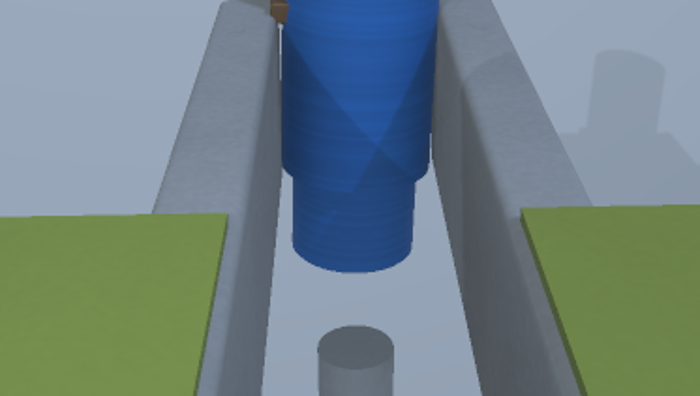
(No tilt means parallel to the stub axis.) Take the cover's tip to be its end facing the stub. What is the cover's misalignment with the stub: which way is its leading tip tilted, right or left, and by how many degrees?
Left, 2.3 degrees
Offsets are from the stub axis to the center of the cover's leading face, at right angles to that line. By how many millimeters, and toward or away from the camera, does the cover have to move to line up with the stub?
5.1 mm toward the camera.
